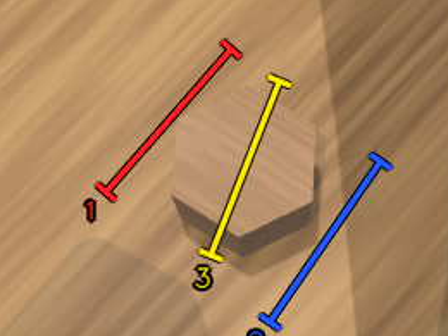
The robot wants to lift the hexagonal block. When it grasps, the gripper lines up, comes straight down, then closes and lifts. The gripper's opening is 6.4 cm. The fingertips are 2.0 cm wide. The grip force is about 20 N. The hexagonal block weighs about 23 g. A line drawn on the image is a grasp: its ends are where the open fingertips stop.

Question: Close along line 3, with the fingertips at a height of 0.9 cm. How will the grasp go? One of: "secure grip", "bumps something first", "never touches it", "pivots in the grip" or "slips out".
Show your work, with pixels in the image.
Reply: Open fingertips: [210, 255] and [279, 81]
Way in: clear.
The fingers overlap it by 1.6 cm from their tips.
Width at the pads: 4.6 cm
Once gripped, the pads press on it head-on.
Weight: about 23 g
Center of mass: [245, 173], 0.1 cm horizontally from the middle of where it's gripped
The pads can hold that.
Answer: secure grip
